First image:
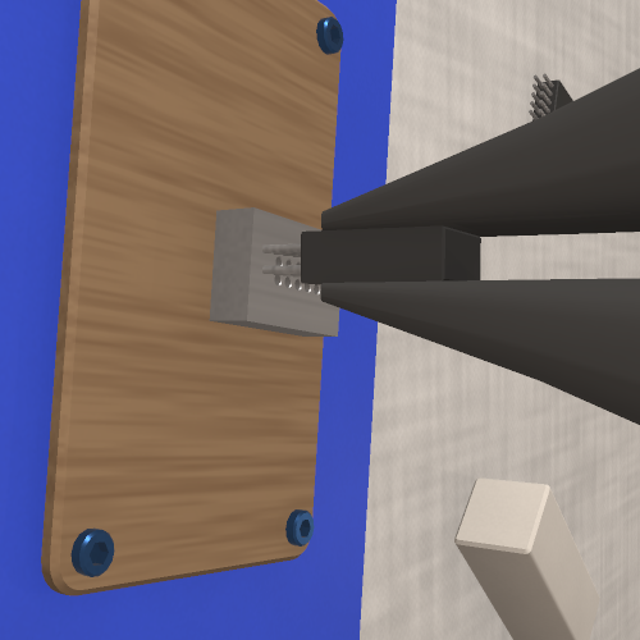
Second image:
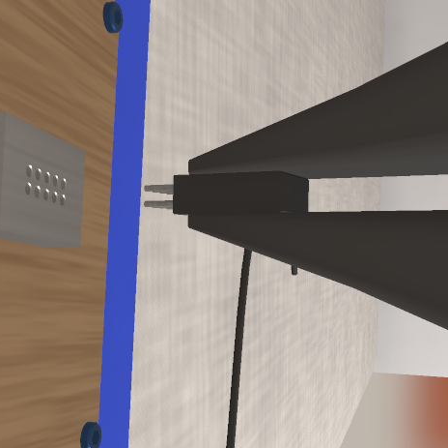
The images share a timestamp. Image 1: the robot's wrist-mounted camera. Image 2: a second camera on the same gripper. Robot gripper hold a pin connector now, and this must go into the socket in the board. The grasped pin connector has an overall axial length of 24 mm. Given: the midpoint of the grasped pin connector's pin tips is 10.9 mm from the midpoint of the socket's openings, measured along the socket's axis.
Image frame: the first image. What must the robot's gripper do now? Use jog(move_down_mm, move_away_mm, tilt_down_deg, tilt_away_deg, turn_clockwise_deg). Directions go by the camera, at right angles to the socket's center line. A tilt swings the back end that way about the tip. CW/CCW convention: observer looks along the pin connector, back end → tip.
jog(2.0, 18.7, -1, -7, 6)
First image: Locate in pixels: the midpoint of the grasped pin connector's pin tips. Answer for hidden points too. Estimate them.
[284, 262]
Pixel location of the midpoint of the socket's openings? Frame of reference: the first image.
[298, 276]
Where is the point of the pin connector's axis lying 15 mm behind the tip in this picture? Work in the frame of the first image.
[394, 259]
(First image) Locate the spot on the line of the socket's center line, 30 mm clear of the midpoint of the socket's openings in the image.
[485, 270]
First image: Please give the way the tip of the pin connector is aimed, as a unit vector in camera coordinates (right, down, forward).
[-0.89, -0.03, 0.46]
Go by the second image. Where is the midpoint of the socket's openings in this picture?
[46, 186]
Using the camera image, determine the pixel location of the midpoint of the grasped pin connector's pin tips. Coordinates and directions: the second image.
[160, 198]
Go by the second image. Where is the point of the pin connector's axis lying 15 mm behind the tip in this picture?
[243, 196]
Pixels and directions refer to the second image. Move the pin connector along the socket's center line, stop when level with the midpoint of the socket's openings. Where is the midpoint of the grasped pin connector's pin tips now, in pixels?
[101, 198]
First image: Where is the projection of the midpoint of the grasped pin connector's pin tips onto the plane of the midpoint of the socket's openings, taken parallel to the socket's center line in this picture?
[217, 264]
